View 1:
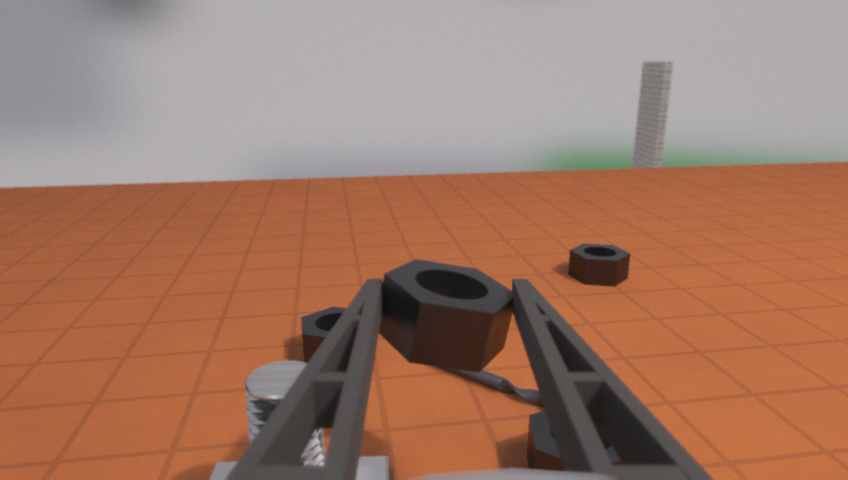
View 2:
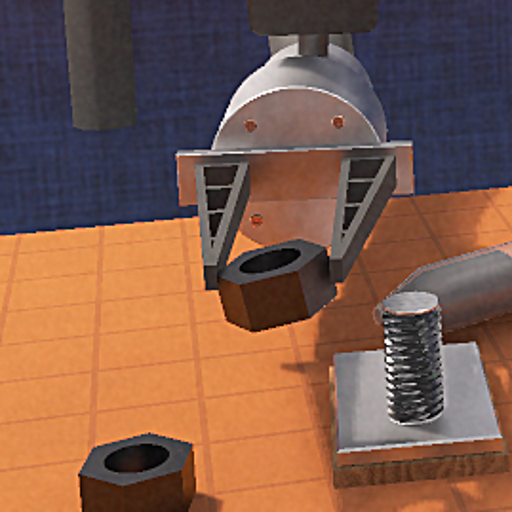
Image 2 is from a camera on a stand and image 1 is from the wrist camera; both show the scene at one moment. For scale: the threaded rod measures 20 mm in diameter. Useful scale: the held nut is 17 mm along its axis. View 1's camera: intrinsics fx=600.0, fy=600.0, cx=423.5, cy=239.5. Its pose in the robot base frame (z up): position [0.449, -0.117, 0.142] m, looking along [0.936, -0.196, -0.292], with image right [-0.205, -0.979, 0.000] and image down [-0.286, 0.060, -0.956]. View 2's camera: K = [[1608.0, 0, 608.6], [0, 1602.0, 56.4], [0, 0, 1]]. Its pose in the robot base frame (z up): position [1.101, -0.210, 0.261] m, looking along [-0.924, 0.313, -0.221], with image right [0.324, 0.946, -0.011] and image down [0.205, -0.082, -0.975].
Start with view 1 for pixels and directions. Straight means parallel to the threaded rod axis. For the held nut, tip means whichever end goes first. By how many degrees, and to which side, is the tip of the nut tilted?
10° to the left
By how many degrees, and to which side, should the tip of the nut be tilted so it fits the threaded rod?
10° to the right
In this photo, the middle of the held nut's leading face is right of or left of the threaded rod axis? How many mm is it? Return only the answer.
right, 43 mm
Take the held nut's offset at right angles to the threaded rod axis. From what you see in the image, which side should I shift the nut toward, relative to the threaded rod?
The left
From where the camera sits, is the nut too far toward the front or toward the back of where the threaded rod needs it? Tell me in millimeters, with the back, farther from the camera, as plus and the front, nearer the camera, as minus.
+8 mm
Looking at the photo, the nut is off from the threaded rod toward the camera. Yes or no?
No
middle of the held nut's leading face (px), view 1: (439, 339)
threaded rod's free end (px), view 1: (282, 377)
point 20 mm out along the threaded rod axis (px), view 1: (276, 306)
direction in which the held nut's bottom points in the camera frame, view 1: [-0.18, 0.94, 0.29]
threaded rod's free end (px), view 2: (411, 301)
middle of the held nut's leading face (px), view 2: (282, 308)
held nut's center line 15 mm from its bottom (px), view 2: (271, 266)
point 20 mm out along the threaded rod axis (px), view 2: (408, 245)
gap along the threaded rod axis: 5 mm
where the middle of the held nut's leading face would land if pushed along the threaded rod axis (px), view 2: (283, 321)
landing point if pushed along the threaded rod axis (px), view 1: (439, 354)
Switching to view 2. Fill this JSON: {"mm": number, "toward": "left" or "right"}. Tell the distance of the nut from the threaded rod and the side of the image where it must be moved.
{"mm": 42, "toward": "right"}
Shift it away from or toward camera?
Away
